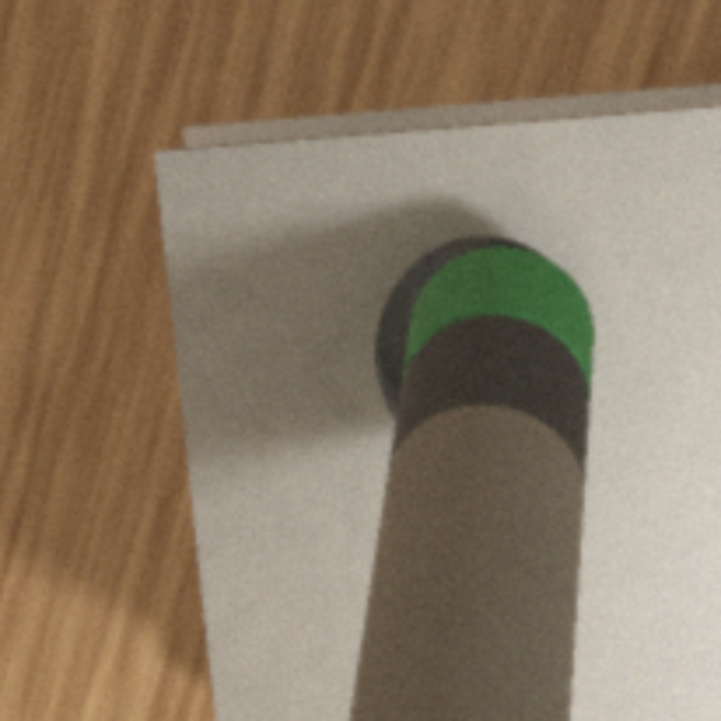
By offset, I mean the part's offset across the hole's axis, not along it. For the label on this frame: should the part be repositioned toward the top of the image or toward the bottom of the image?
Bottom
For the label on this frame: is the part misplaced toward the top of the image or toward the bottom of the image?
Top
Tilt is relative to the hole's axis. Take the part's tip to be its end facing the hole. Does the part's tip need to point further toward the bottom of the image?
Yes
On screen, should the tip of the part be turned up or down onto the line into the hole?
down
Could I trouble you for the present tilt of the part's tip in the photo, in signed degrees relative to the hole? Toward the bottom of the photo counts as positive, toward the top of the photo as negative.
-26°
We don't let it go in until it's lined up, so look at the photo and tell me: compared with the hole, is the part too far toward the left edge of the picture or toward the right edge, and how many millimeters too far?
Toward the right edge, 1.7 mm
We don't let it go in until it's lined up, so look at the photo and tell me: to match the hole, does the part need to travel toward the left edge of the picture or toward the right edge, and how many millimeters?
Toward the left edge, 1.7 mm
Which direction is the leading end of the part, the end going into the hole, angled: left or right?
right
